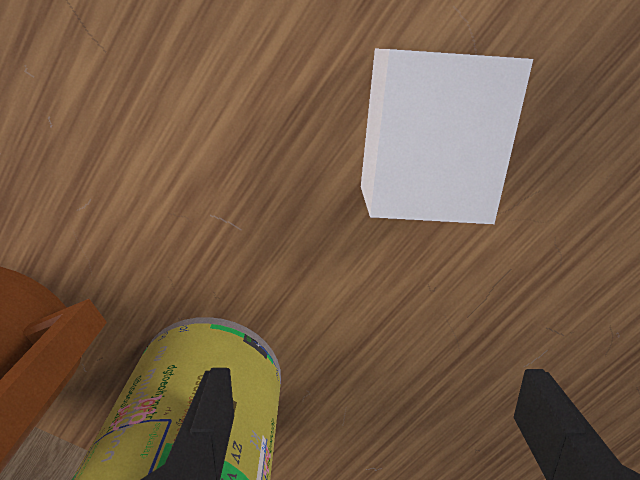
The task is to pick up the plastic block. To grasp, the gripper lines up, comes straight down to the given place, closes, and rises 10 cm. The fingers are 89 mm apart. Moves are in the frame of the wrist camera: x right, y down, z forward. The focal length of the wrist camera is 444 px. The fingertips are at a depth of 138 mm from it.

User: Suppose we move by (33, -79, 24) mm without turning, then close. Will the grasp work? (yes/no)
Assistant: yes

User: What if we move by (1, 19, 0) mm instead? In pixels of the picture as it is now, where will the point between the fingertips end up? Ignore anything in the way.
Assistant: (378, 455)
